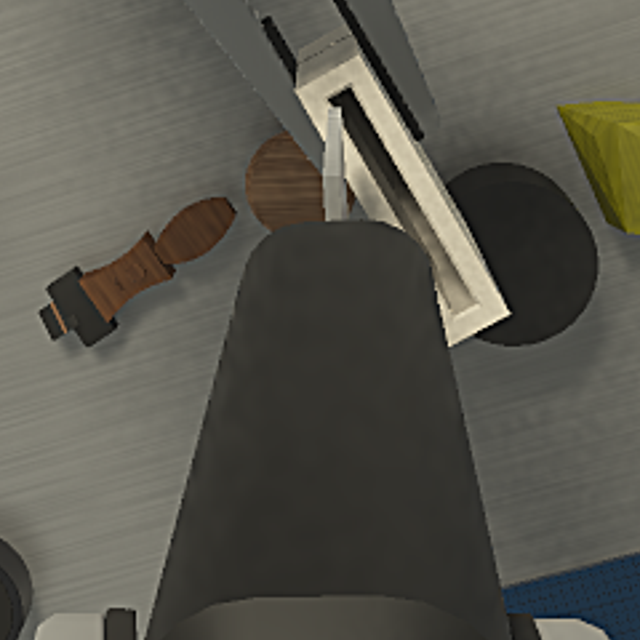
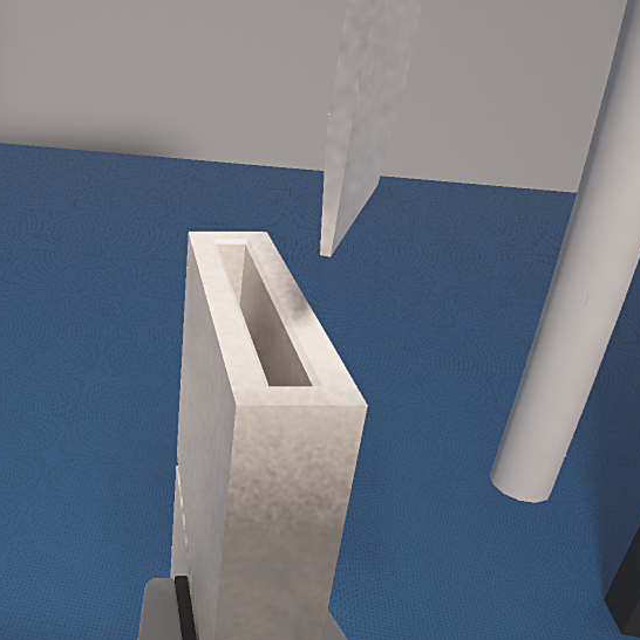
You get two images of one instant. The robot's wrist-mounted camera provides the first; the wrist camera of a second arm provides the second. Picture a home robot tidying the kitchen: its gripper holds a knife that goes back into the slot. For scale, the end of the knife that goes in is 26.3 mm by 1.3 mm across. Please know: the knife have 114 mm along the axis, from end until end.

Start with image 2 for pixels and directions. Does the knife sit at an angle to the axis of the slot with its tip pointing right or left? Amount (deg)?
1° left

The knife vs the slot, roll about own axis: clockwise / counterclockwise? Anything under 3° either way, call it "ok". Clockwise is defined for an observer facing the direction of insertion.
Clockwise

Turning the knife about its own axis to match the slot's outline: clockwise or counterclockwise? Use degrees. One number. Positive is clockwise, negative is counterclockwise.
-26

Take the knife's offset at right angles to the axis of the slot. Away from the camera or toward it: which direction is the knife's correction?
Away from the camera.

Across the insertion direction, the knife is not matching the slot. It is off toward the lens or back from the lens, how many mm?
Toward the lens, 1 mm.
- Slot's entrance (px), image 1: [402, 202]
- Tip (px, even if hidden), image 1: [343, 220]
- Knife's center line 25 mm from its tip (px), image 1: [342, 278]
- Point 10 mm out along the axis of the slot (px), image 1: [408, 220]
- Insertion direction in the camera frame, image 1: [0.10, -0.08, 0.99]
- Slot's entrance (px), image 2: [255, 296]
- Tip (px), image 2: [353, 214]
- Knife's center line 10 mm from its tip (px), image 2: [380, 71]
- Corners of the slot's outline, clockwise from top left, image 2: [216, 239], [245, 240], [314, 383], [270, 383]
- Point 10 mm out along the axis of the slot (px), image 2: [267, 176]
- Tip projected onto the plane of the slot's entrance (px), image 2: [337, 311]
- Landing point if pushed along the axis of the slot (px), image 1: [341, 206]
